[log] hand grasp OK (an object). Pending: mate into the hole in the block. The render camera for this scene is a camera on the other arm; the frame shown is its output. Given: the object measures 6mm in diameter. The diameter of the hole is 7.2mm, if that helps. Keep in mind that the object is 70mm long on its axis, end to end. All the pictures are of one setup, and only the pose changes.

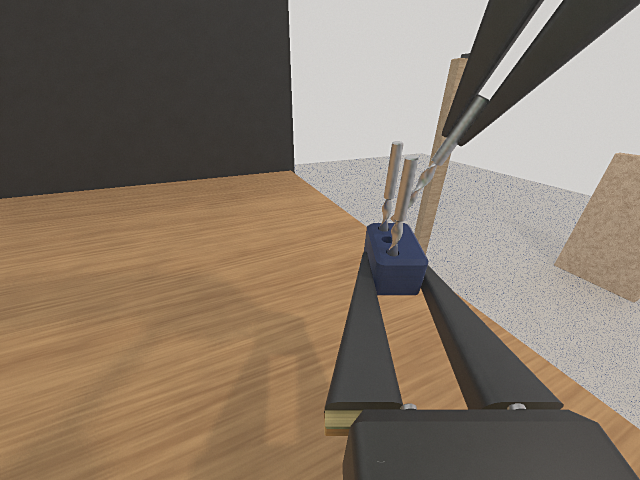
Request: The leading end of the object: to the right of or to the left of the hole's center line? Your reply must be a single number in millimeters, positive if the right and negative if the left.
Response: 1.7
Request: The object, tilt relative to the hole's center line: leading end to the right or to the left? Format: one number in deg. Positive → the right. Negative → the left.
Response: -22
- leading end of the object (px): (394, 221)
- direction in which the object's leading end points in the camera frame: [-0.36, 0.70, 0.62]

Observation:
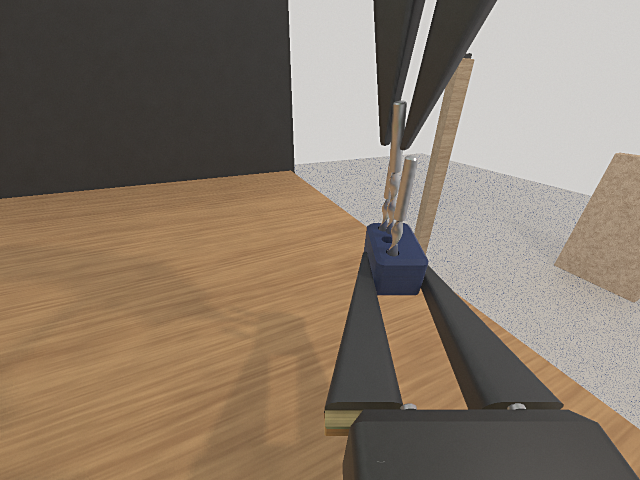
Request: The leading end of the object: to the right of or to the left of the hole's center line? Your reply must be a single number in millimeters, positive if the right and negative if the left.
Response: 0.9
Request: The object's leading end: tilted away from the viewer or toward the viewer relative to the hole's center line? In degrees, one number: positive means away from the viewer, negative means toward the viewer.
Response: 4
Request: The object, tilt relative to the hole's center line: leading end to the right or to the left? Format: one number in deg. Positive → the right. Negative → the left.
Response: 5
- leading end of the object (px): (390, 233)
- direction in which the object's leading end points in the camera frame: [0.11, 0.79, 0.60]

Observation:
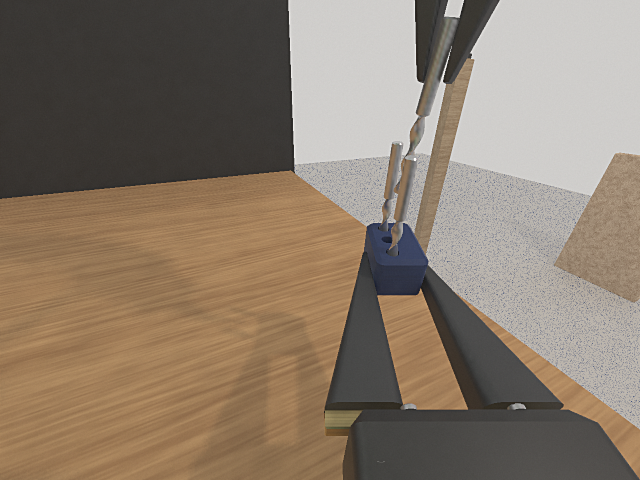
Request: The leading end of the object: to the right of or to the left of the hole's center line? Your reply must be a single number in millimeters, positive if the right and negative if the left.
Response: 1.2
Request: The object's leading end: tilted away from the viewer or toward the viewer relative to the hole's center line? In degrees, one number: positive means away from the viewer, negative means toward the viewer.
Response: 6
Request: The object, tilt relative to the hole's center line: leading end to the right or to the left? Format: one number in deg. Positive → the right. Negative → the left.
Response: -5
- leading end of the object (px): (398, 193)
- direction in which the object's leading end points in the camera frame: [-0.05, 0.74, 0.67]

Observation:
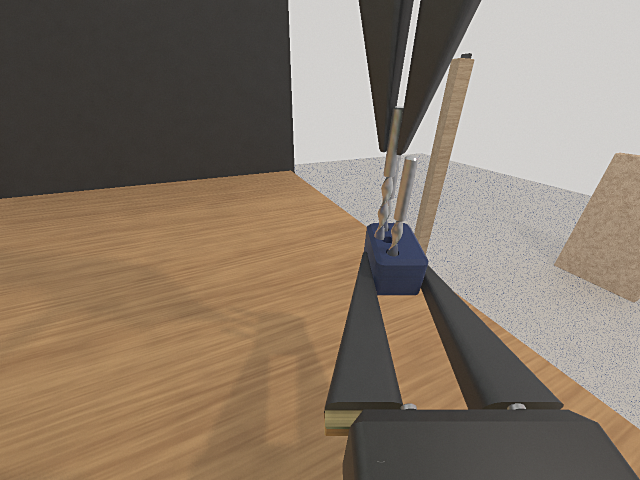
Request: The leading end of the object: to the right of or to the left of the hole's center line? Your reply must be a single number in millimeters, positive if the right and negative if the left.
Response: -5.1
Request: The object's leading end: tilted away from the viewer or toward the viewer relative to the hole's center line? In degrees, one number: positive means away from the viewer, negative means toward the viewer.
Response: 0
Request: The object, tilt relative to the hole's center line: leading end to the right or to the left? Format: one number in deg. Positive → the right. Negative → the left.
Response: 0
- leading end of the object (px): (379, 238)
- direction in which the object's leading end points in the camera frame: [0.00, 0.82, 0.57]

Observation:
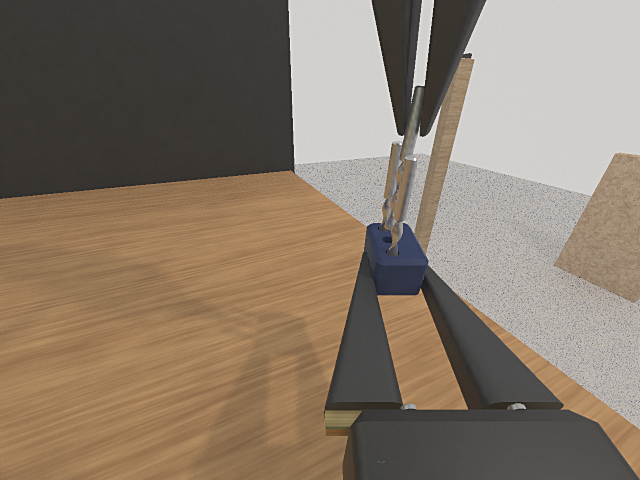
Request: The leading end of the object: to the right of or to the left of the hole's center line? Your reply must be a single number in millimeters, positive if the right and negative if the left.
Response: -0.3
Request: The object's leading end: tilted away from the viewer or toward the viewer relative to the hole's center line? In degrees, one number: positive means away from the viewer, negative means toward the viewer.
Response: -3
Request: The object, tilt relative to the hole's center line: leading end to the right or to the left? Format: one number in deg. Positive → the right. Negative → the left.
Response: -2
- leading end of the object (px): (389, 228)
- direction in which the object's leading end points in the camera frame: [-0.05, 0.84, 0.54]

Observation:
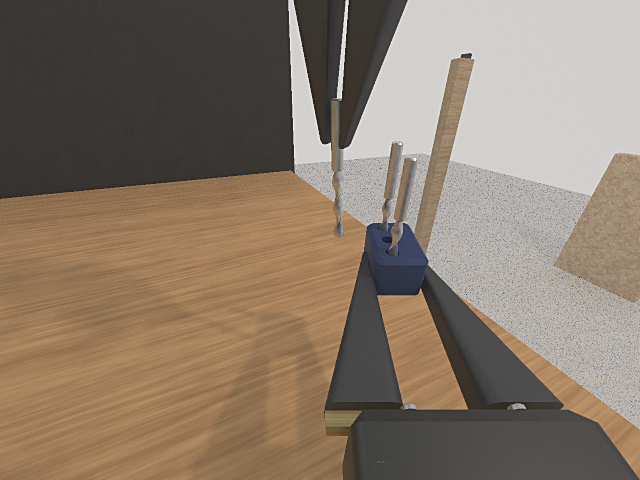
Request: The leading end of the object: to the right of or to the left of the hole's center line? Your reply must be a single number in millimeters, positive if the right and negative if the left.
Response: -28.7
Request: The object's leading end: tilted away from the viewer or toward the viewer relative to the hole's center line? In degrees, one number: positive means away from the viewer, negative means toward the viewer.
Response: -2
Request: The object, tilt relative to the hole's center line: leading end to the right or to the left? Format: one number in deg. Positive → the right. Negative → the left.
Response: 3
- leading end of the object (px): (338, 236)
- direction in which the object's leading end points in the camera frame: [0.05, 0.84, 0.54]

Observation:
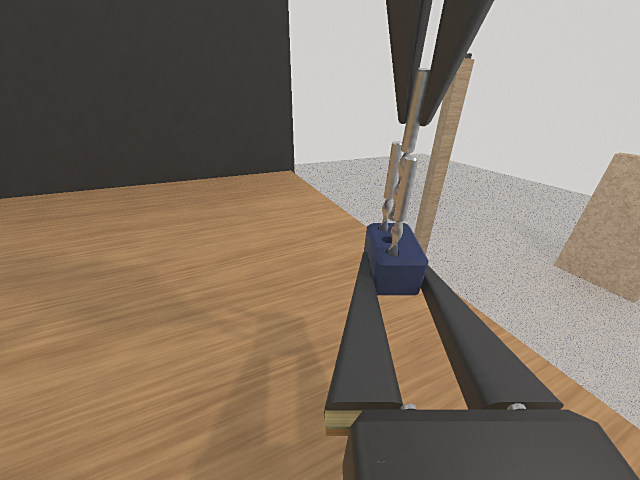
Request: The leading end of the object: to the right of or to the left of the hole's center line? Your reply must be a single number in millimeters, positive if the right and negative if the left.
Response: 0.7
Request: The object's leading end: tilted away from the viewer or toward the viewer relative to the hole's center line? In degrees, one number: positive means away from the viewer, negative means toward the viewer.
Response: 6
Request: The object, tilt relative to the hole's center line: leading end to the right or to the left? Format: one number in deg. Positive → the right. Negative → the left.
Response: -1
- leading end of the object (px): (392, 219)
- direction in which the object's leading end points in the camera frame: [0.02, 0.75, 0.66]
